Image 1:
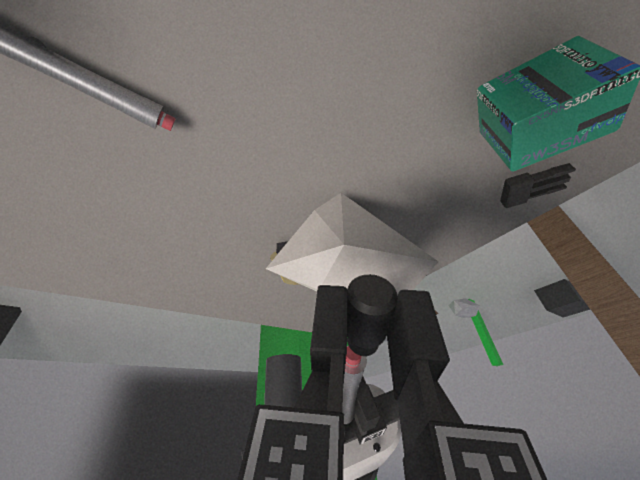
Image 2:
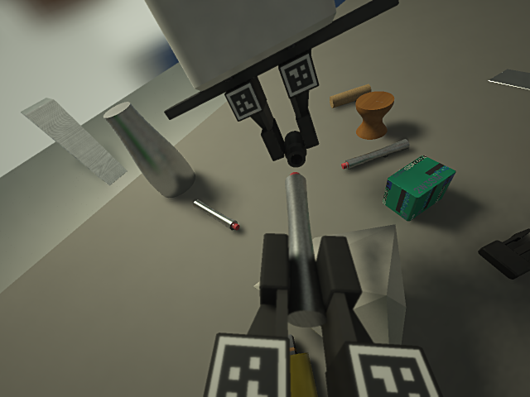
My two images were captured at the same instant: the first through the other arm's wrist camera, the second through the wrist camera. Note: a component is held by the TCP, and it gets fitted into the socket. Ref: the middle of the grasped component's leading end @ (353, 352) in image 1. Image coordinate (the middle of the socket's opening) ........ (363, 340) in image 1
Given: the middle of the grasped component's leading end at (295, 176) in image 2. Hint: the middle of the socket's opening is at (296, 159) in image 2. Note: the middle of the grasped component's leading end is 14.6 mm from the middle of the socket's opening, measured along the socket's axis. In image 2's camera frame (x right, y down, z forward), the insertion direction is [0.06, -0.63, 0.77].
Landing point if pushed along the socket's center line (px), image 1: (356, 334)
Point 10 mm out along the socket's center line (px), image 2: (297, 168)
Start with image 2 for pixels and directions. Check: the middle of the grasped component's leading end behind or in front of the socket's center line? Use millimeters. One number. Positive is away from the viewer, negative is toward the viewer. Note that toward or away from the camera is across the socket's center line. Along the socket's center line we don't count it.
+2.8
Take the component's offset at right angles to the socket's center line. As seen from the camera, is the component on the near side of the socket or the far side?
far
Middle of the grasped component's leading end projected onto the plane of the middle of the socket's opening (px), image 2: (293, 163)
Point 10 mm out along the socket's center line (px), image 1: (360, 353)
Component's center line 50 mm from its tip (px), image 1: (346, 395)
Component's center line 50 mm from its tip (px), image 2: (300, 245)
